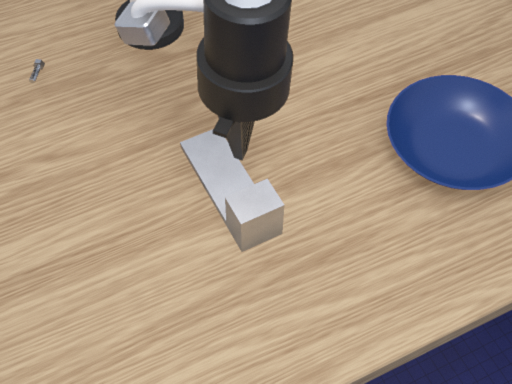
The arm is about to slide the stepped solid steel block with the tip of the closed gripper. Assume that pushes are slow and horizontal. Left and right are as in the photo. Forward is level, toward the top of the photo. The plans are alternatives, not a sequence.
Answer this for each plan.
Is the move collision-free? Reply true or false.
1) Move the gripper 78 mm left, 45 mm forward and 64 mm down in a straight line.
true
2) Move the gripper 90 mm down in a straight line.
false
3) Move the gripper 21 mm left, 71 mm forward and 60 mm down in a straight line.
true
